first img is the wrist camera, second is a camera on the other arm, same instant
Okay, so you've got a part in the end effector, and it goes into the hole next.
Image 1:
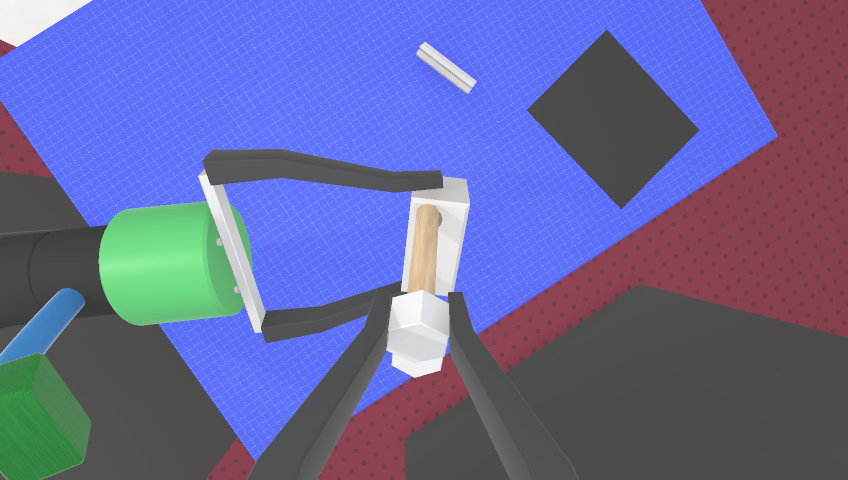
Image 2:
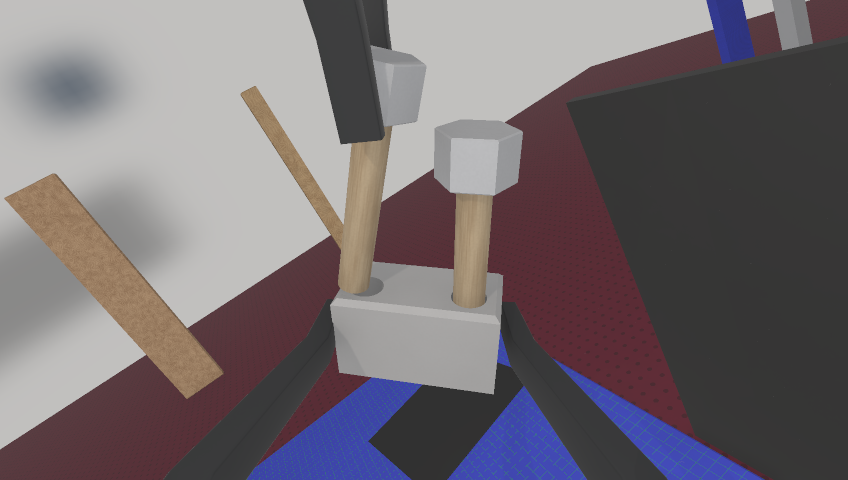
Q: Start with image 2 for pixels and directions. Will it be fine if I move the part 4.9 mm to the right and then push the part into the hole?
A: No. Tilt the part's tail end 9.9 degrees to the left and 4.5 degrees further from the camera, pivoting on its tip. Then make that move, and guide it straight in.
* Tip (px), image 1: [427, 213]
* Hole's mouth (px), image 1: [429, 219]
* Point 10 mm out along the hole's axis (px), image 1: [429, 227]
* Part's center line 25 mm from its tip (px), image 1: [425, 243]
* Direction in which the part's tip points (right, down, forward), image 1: [0.06, -0.66, 0.75]
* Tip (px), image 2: [353, 283]
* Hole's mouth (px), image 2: [366, 286]
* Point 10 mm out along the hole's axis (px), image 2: [364, 265]
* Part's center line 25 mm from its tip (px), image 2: [360, 229]
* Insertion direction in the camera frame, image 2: [0.01, 0.88, 0.48]
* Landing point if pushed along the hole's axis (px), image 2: [354, 287]
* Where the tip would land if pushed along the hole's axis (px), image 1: [427, 211]
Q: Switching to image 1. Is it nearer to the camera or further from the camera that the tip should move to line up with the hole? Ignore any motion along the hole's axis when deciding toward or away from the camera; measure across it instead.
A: Further
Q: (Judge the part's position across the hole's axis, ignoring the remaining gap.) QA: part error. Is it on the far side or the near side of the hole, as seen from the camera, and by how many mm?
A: Near side, 4.7 mm
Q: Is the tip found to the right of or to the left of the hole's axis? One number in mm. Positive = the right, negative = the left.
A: -1.3
